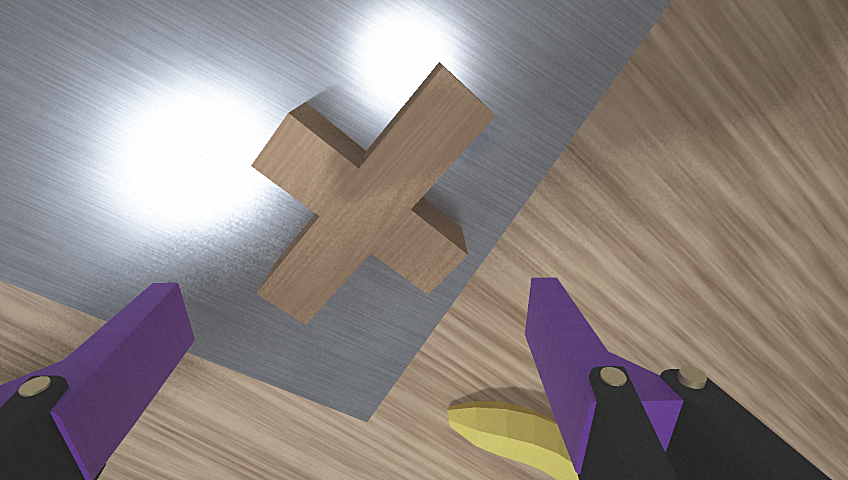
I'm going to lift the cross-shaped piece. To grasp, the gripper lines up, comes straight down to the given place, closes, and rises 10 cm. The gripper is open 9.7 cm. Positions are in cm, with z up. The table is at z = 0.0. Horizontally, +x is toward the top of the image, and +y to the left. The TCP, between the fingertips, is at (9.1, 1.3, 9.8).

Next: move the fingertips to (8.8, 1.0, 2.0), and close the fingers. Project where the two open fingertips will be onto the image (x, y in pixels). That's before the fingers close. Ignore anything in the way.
(277, 217) and (492, 214)

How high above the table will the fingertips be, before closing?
2.0 cm

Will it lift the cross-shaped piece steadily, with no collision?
Yes.

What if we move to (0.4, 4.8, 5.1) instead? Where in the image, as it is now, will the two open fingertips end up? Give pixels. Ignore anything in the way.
(202, 409) and (410, 406)

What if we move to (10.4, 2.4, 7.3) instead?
(179, 236) and (480, 232)
